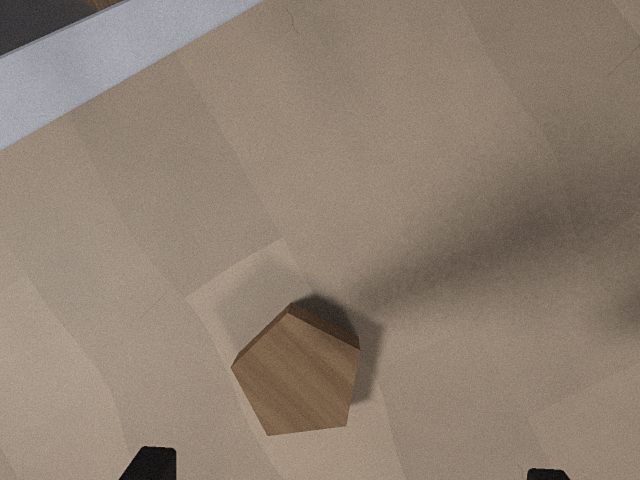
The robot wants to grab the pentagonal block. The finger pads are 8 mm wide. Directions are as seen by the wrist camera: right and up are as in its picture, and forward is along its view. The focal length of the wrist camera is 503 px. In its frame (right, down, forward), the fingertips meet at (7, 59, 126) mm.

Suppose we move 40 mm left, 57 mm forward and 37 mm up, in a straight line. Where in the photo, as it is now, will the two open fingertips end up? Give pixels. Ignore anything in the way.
(111, 296) and (349, 307)

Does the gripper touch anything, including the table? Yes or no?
No

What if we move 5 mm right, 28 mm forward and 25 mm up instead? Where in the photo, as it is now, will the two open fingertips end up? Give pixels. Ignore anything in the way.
(219, 345) and (504, 360)
